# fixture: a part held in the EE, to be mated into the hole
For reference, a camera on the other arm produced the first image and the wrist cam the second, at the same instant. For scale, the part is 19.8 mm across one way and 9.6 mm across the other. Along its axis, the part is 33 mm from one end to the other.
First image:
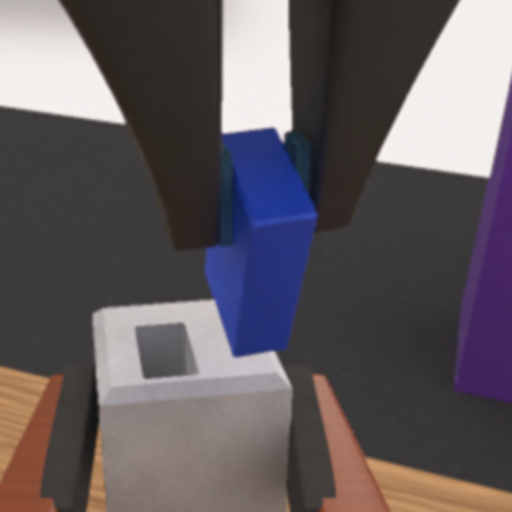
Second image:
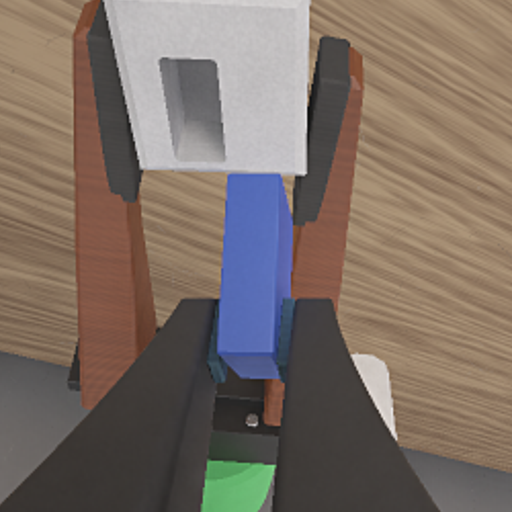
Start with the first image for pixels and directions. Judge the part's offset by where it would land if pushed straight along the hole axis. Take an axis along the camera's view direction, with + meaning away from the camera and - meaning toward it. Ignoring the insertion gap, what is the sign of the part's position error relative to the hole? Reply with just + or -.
-
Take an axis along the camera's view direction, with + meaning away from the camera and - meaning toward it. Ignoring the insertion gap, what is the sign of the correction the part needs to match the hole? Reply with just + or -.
+
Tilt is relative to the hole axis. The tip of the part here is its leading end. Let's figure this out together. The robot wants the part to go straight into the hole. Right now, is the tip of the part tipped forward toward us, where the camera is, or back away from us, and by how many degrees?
Back away from us, 26 degrees.
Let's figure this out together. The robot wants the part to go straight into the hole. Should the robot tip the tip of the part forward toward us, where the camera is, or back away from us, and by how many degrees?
Forward toward us, 26 degrees.
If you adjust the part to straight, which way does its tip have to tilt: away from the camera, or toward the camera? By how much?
Toward the camera, 26 degrees
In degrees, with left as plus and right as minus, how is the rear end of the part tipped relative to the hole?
-3°
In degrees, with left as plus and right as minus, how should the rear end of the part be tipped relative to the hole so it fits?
+3°
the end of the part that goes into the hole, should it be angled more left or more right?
right
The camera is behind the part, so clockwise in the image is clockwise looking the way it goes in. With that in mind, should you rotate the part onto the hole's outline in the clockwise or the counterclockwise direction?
Rotate it in the clockwise direction.
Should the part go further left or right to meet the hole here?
left
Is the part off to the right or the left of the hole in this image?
The right
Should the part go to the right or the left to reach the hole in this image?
The left
